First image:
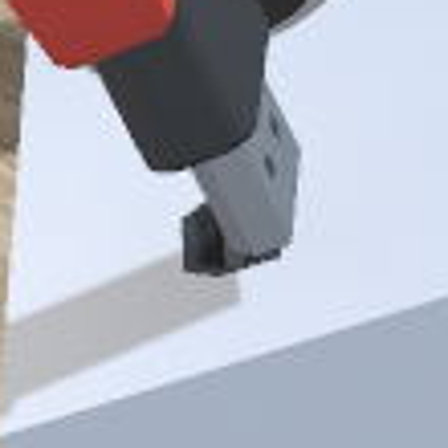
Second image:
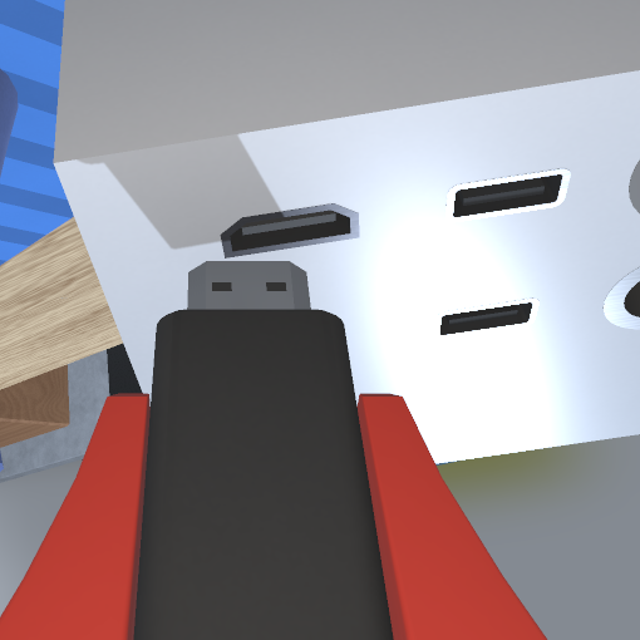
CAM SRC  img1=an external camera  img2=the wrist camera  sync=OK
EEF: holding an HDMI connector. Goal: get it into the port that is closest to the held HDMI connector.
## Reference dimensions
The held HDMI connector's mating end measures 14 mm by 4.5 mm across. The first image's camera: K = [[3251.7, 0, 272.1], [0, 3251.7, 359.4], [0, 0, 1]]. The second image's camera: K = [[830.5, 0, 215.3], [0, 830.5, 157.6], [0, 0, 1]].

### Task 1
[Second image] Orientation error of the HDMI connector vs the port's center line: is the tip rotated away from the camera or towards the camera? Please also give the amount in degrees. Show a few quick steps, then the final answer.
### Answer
If it were straight, the HDMI connector would be seen about 53° from end-on
It's seen about 46° from end-on
Its rear end leans 53 - 46 = 7° towards the camera, so its tip points away from the camera
Answer: 7 degrees away
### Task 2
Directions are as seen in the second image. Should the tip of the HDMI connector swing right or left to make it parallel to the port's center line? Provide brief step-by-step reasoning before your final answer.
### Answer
Tip at (247, 273)
30 mm back along its center line: (257, 513)
If it were straight, that would be at (284, 529)
The difference has a component of 22.6 px left
At about 10.85 px/mm, that's 22.6 / 10.85 = 2.1 mm
Its rear end leans asin(2.1 / 30) = 4° that way, so its tip points right
Answer: left
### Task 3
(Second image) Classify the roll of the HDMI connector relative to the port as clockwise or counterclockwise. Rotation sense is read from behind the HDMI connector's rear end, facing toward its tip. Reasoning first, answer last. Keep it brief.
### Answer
Across its tip, its midline runs from (188, 273) to (306, 273)
Matched to the port, that would run from (189, 278) to (306, 267)
So it's rolled about 8° clockwise
Answer: clockwise
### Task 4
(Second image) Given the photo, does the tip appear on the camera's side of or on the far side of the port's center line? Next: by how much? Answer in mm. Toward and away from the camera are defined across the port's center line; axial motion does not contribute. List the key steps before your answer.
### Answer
The second image: tip at (247, 273), port at (289, 229)
The first image: tip at (268, 209), port at (229, 230)
Let g be the gap along the axis, d the offset away from the second image's camera, and s the offset to the right in the second image
s ≈ -5.8 mm
In the second image it looks 4.1 mm out along the axis: 0.77 g + 0.64 d + 0.02 s = 4.1
In the first image it looks 3.0 mm across the axis (right is positive): 1.0 d + 0.06 s = 3.0
Solving: g = 2.7 mm, d = 3.3 mm
Answer: 3.3 mm to the far side
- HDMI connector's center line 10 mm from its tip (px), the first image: (206, 88)
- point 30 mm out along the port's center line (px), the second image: (339, 475)
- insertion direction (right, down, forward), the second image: [-0.09, -0.70, 0.71]
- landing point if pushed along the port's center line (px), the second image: (244, 255)
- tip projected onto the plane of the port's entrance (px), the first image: (280, 244)
